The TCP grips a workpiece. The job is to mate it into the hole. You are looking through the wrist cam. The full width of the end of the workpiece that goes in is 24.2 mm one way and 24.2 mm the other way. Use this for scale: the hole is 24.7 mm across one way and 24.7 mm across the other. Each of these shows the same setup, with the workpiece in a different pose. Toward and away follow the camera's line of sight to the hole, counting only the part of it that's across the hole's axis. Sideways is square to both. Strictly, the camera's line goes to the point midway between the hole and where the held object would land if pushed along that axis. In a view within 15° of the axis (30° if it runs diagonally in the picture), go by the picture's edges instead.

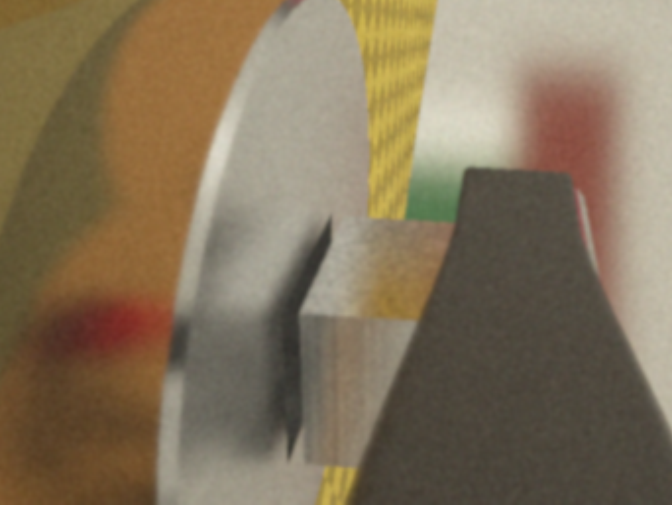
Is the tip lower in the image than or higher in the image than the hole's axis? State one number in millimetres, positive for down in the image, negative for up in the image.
0.0
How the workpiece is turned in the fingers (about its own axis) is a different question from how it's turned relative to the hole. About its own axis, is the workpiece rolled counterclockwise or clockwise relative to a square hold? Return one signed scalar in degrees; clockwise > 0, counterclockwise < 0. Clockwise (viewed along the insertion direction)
0
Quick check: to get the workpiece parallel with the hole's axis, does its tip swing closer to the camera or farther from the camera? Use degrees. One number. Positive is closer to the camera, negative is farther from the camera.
0
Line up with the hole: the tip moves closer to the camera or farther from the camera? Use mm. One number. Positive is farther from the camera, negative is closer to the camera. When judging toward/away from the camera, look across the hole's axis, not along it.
0.0
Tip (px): (326,329)
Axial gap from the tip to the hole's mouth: 2.2 mm

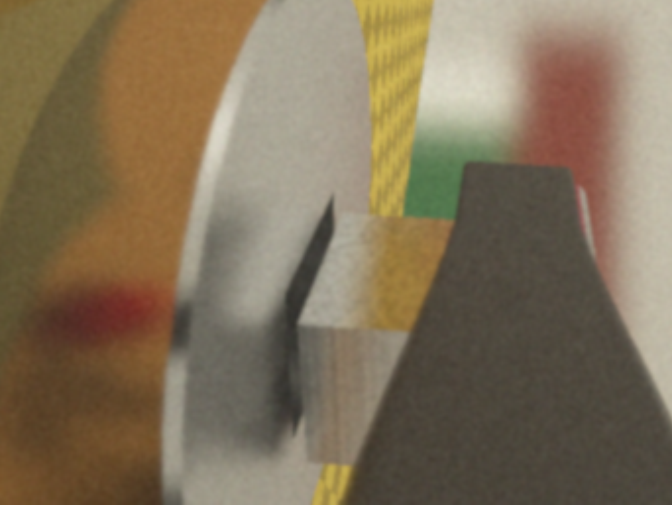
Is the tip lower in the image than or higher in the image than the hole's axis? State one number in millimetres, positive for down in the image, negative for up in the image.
3.0
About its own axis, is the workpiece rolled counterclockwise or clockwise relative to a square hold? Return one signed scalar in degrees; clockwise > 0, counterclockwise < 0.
-5
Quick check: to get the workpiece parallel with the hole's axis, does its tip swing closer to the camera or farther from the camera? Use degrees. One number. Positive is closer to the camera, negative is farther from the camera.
0
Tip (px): (326,329)
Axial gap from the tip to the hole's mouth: 2.0 mm

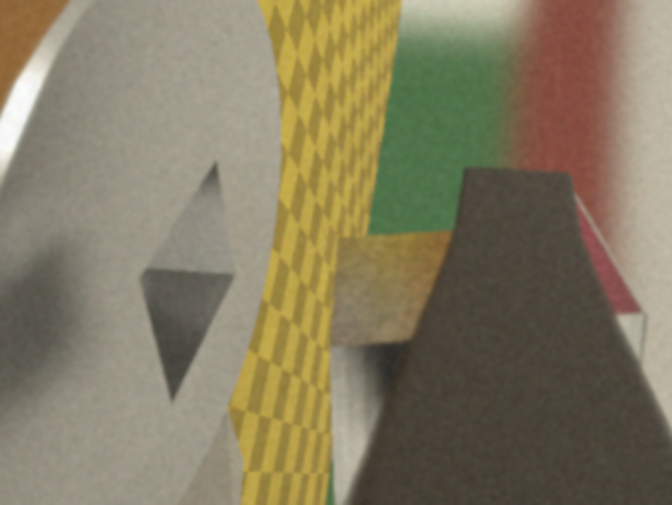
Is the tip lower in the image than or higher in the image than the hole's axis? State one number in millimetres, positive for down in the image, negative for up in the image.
9.9
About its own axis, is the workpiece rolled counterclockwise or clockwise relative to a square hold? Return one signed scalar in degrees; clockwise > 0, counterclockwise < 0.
0
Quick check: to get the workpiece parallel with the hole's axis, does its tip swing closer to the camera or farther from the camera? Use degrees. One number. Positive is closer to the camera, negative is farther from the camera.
-9
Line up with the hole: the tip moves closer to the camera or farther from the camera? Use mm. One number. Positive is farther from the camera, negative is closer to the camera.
1.8
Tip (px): (336,359)
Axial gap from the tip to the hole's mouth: 23.4 mm

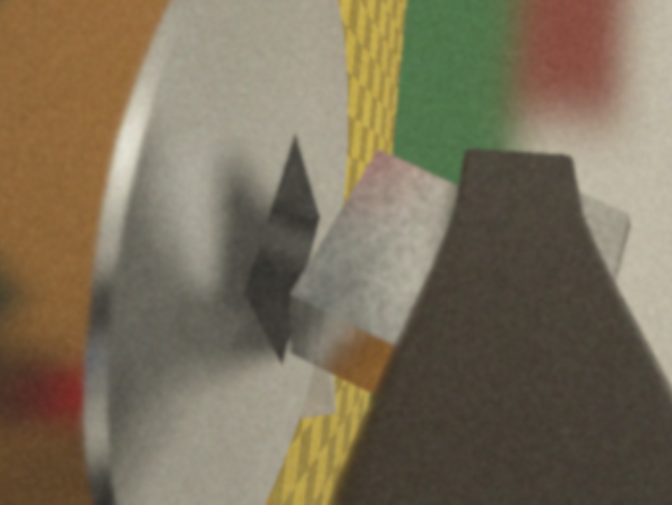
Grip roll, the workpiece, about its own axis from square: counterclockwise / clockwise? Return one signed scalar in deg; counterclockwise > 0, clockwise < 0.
29
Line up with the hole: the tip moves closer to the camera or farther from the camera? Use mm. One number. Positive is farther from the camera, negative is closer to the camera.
-2.6
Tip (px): (333,251)
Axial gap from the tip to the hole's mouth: 6.1 mm

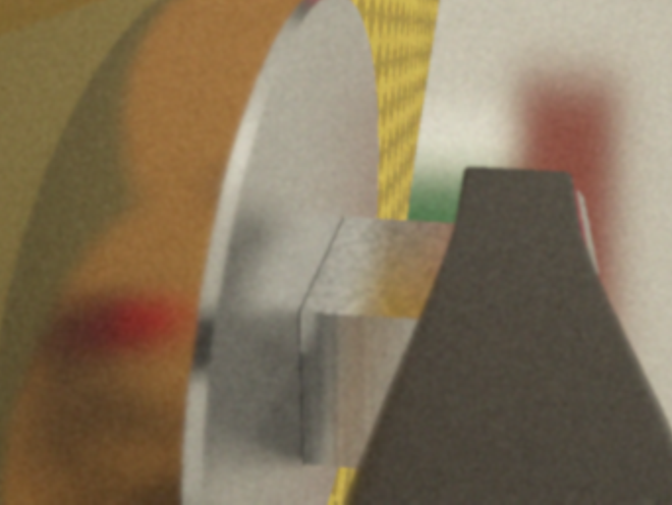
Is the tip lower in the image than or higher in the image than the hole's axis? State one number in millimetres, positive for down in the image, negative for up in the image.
0.0
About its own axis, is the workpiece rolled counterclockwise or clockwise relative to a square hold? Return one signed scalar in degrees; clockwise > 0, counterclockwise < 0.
1
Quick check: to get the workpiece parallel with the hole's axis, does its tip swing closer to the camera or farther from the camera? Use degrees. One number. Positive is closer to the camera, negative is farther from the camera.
0
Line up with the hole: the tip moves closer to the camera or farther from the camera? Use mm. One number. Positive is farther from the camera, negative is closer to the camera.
0.1
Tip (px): (326,330)
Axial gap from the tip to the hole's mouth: 0.2 mm

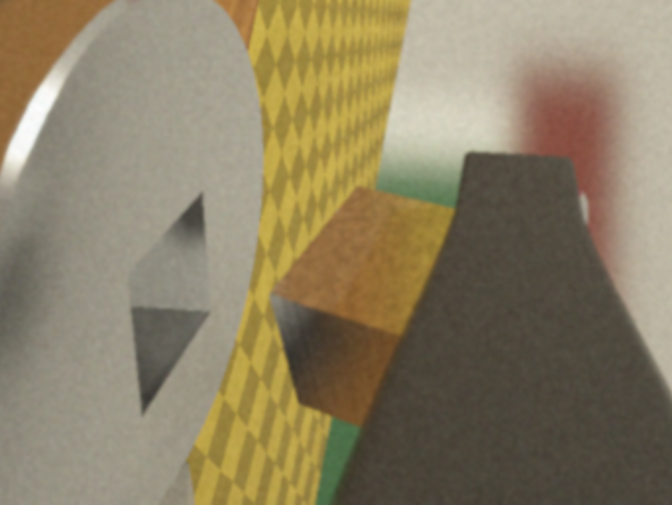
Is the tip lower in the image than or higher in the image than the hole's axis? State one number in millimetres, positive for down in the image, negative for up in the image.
-2.3
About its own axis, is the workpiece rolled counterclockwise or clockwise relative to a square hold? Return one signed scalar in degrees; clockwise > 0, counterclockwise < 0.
-13
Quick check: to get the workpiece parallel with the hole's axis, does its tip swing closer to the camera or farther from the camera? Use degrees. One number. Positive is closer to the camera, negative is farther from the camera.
15
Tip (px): (328,290)
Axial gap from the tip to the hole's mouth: 25.1 mm

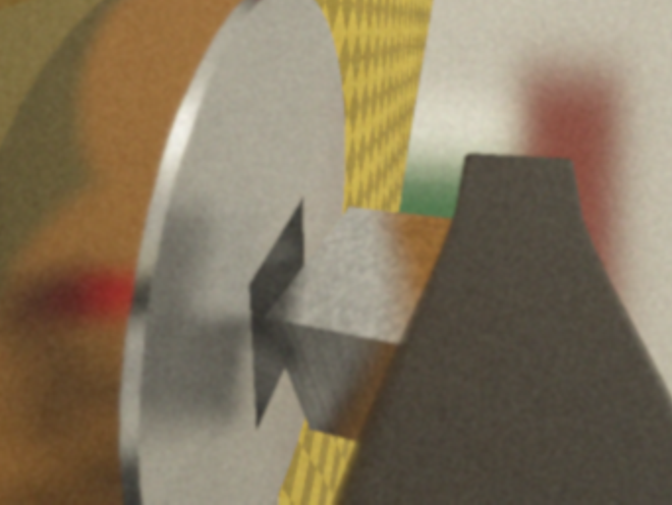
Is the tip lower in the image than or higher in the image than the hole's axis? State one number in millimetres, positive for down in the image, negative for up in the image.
0.7
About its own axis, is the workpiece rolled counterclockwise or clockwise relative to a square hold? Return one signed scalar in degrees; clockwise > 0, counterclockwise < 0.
-13
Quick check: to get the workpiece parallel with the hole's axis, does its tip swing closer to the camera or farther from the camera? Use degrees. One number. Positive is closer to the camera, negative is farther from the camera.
20
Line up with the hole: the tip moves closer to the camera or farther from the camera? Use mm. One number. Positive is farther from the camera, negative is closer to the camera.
-5.3
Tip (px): (330,313)
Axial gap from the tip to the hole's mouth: 6.8 mm

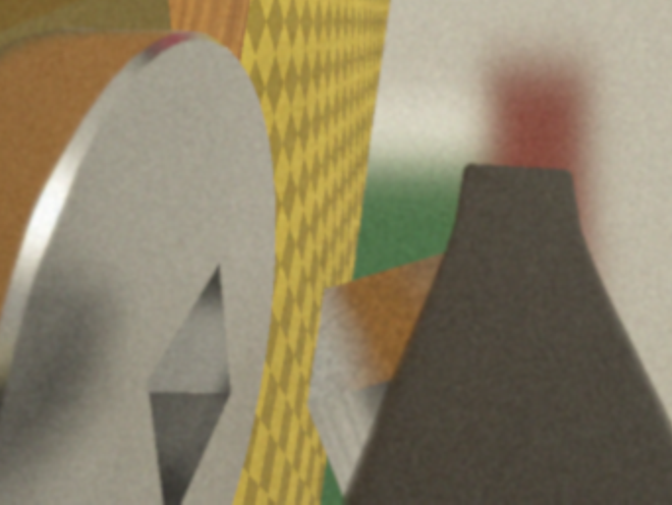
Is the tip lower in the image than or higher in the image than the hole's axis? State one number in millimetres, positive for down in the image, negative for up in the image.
2.2
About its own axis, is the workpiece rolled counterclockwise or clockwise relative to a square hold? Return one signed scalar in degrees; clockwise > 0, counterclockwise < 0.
1
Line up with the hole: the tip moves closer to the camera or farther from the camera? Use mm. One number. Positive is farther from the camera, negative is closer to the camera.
-3.0
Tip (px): (342,407)
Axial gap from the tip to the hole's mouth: 20.9 mm
